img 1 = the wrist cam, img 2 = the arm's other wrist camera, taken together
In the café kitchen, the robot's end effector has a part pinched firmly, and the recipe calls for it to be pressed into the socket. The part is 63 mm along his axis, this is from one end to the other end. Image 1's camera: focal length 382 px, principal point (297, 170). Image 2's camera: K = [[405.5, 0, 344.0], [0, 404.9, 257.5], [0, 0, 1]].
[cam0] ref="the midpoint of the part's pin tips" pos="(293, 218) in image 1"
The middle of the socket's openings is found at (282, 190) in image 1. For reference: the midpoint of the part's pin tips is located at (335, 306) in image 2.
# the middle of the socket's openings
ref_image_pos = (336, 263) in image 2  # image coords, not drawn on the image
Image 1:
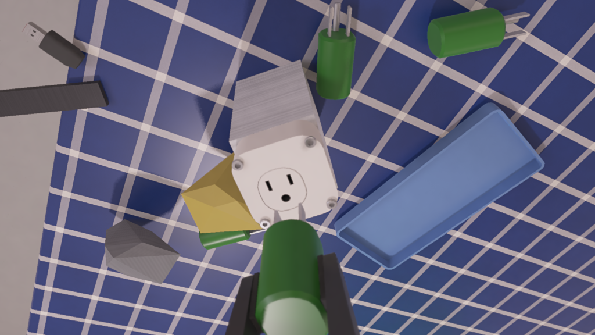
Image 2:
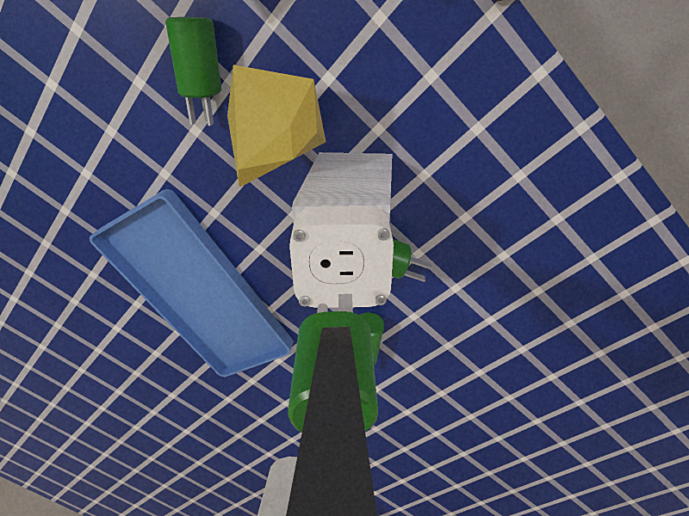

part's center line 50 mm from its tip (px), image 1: (293, 296)
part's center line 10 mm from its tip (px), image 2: (334, 319)
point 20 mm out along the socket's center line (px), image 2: (336, 285)
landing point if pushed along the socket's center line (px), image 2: (335, 271)
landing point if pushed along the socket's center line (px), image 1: (291, 188)
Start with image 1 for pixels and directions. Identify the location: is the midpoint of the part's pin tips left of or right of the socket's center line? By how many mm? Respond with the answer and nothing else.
right, 5.3 mm
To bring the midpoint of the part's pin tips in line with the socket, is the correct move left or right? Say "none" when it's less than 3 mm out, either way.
left
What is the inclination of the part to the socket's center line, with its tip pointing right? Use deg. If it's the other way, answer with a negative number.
2
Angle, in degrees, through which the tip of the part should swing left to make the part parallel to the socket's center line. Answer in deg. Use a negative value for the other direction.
2
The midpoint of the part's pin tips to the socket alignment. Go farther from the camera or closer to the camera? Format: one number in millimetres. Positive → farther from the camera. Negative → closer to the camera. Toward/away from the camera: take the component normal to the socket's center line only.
1.0
